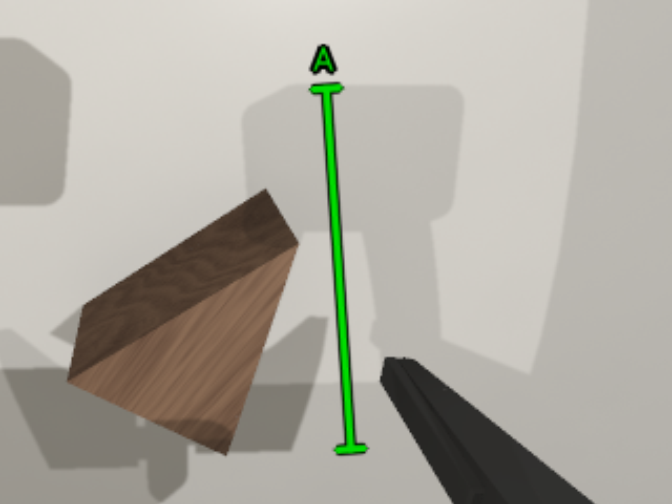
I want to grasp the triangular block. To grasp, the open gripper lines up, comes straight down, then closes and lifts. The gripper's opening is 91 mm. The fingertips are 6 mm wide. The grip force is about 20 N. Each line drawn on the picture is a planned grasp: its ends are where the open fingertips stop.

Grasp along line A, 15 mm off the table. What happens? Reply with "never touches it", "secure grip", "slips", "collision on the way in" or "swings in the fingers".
never touches it
